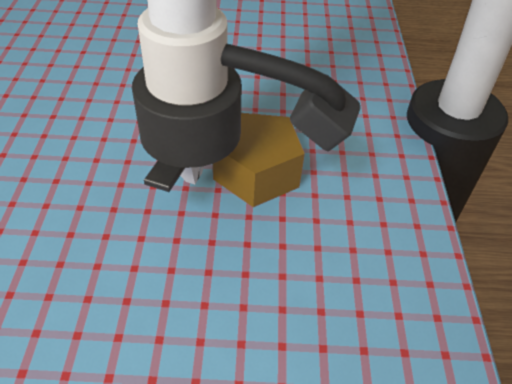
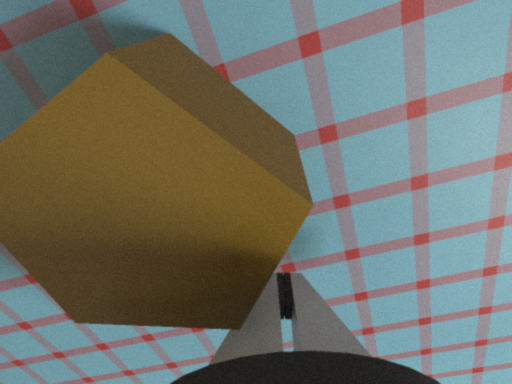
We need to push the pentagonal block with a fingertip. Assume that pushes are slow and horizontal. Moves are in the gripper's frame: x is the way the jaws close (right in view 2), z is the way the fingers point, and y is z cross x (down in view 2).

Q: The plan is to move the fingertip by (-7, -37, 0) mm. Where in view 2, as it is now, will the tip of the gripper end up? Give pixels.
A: (266, 196)

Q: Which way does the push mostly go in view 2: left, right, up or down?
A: up

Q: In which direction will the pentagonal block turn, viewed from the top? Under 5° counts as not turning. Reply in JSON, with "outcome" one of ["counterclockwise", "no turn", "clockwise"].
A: {"outcome": "counterclockwise"}
